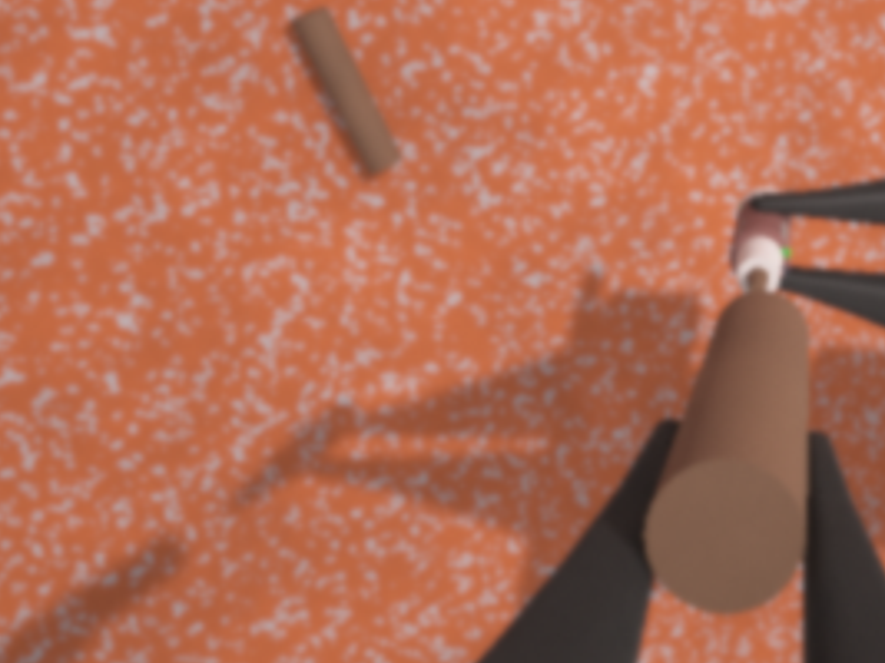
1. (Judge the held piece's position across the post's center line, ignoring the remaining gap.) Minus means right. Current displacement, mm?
-1 mm

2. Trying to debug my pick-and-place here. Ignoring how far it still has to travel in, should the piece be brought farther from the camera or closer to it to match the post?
Farther

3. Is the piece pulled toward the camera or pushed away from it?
pulled

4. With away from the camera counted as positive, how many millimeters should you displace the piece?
2 mm

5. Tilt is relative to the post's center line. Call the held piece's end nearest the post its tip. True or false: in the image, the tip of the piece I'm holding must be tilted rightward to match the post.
False

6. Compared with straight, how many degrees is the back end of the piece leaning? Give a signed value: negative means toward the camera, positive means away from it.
-4.9°

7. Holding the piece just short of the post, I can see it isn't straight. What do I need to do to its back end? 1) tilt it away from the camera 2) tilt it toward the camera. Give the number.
1
